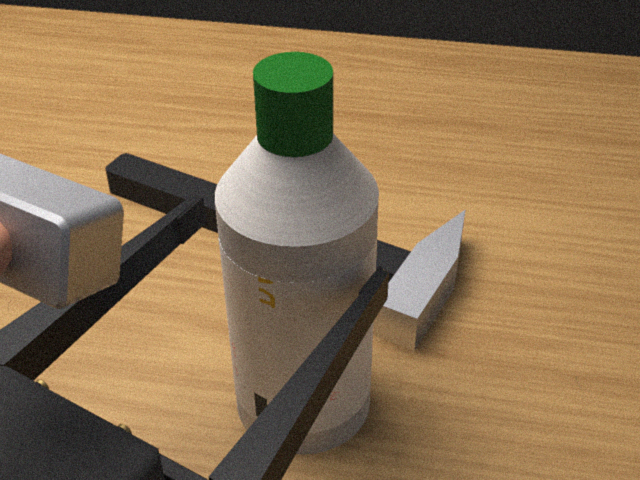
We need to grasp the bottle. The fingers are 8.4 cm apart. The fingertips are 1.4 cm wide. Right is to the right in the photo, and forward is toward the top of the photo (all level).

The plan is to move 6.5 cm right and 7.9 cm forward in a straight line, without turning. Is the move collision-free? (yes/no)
no
